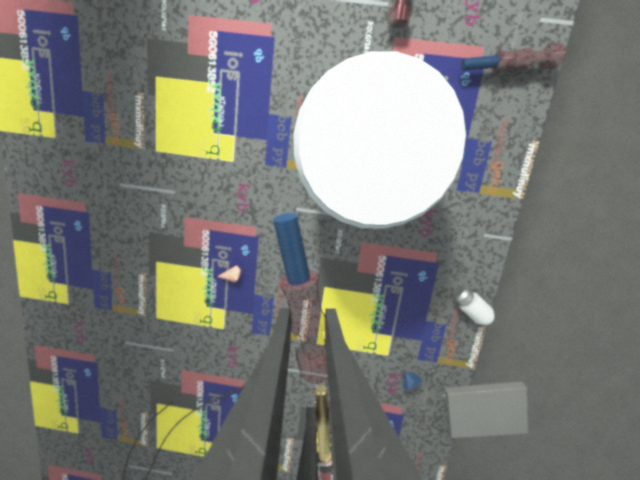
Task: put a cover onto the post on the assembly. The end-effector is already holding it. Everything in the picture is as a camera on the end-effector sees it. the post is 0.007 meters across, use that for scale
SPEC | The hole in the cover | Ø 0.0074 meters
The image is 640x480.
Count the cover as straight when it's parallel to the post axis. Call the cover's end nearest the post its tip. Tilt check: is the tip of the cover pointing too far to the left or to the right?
right
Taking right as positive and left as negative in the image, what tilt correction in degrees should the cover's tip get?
-7°
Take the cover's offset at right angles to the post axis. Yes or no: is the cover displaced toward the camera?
Yes
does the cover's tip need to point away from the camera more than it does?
no
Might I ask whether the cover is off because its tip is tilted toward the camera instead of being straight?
No
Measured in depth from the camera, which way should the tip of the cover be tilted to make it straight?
Toward the camera
